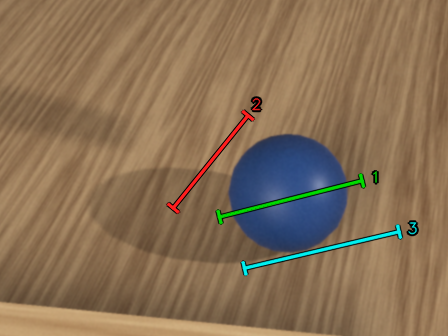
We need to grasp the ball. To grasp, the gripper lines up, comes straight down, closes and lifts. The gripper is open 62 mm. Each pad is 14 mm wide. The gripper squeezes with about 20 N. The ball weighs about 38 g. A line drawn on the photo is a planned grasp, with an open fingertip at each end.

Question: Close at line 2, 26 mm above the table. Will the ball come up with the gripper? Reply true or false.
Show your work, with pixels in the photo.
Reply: Open fingertips: (173, 208) and (248, 115)
Way in: clear.
Between the pads: nothing. They close 5 mm to the side of it.
Answer: false
